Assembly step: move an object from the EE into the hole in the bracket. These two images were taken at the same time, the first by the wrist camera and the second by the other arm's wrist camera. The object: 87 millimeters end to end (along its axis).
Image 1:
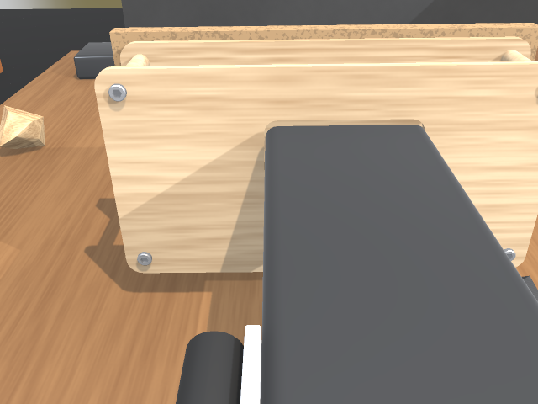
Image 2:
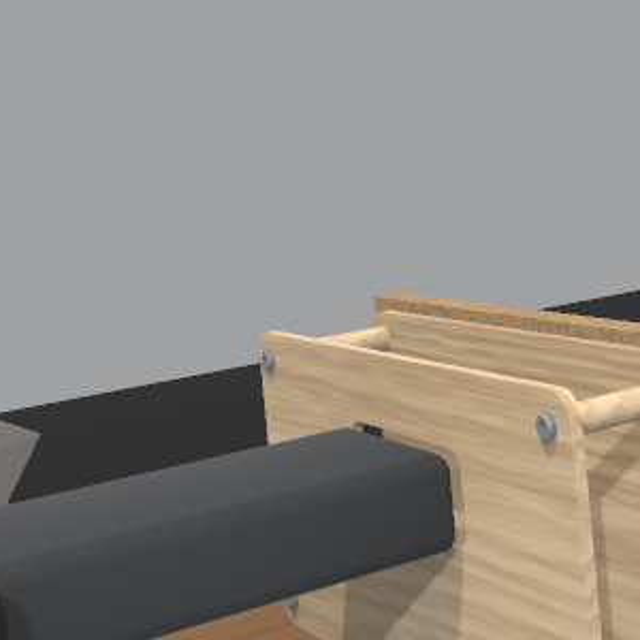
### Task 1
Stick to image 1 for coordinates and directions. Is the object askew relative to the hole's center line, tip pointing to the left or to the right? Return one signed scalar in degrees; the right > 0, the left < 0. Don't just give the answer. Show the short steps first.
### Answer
Tip at [343, 153]
50 mm back along its center line: [378, 276]
If it were straight, that would be at [377, 276]
The difference has a component of 0.8 px to the right
At about 5.92 px/mm, that's 0.8 / 5.92 = 0.1 mm
Its tail end leans asin(0.1 / 50) = 0° that way
So: 0
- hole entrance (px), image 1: [343, 151]
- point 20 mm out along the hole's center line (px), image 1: [353, 188]
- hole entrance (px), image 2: [405, 482]
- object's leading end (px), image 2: [399, 484]
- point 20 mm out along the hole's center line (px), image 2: [296, 510]
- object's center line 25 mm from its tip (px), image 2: [260, 521]
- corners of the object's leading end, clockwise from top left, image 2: [348, 431], [448, 460], [456, 544], [355, 506]
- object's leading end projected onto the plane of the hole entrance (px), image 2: [405, 483]
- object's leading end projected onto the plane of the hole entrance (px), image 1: [343, 151]
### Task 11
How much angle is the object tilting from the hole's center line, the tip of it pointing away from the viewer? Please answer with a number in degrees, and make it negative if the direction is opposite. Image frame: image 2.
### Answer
0
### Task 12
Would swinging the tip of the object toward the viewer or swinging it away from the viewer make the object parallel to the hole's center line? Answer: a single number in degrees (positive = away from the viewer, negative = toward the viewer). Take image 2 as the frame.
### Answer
0
